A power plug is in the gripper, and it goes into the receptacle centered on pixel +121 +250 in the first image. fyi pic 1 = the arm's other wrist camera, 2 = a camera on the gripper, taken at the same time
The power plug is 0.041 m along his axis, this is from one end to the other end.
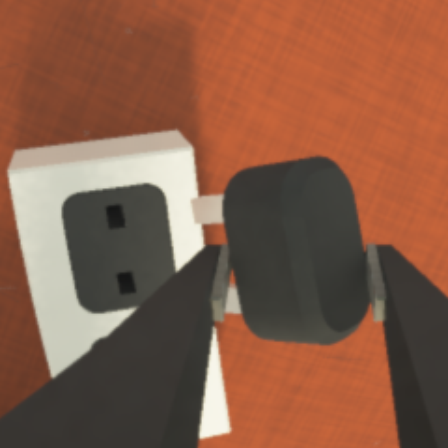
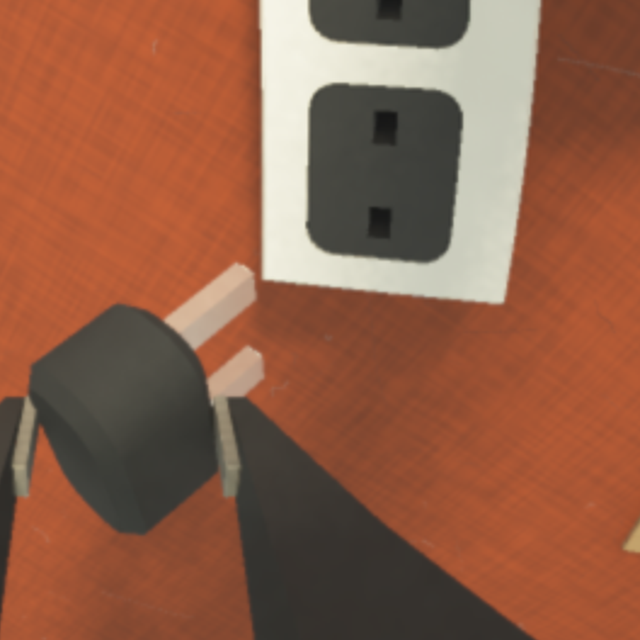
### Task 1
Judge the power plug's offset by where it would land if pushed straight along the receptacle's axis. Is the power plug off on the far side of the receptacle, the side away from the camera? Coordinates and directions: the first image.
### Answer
No

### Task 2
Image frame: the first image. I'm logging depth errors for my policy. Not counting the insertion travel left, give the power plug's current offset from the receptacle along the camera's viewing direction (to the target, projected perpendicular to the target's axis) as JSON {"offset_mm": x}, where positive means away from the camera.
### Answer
{"offset_mm": -6.7}

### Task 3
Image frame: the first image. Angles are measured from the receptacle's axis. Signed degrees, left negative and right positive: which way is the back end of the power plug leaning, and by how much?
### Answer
+34°

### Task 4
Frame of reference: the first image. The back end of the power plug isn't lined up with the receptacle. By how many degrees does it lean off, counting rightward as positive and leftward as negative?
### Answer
+34°

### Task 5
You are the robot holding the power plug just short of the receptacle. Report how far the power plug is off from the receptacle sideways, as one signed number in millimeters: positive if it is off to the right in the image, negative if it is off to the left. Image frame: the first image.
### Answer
+21.1 mm

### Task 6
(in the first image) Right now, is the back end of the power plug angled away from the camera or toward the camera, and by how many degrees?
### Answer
Toward the camera, 7 degrees

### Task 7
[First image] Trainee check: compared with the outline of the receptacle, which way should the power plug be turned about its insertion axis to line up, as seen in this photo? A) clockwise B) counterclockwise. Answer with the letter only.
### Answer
B
